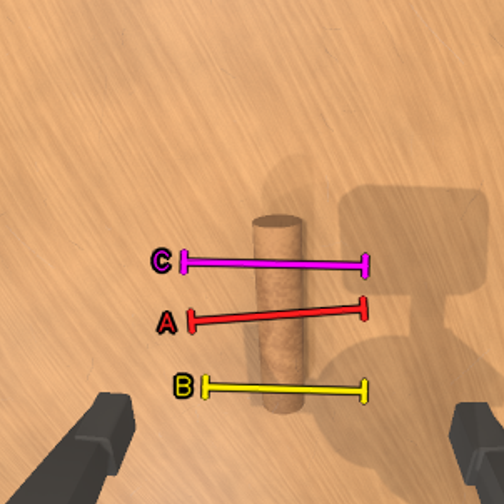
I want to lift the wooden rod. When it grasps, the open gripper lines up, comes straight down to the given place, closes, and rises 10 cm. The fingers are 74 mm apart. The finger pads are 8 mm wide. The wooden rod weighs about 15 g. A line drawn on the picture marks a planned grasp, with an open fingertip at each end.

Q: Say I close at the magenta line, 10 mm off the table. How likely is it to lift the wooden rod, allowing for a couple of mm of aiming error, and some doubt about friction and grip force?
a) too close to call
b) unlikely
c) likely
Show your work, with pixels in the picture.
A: Open fingertips: (184, 261) and (365, 266)
Way in: clear.
The fingers overlap it by 9 mm from their tips.
Width at the pads: 19 mm
Once gripped, the pads press on it about 5° from head-on.
Weight: about 15 g
Center of mass: (280, 319), 25 mm horizontally from the middle of where it's gripped
The pads can hold that.
Answer: c
